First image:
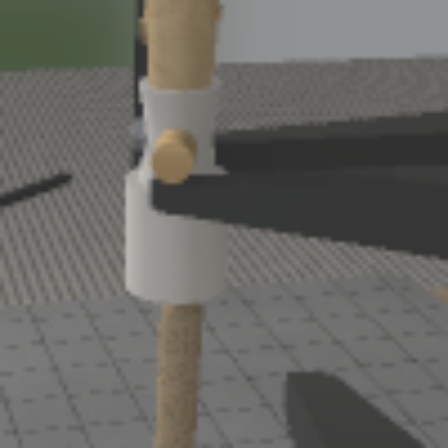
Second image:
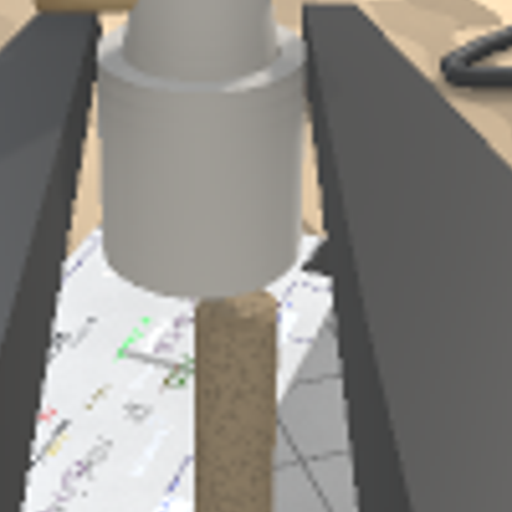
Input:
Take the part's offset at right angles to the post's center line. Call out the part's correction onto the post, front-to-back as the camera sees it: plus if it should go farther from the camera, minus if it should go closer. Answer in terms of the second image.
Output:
-1.4 mm
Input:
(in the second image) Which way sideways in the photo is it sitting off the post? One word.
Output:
left
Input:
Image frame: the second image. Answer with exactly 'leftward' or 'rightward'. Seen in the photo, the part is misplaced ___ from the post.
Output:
leftward
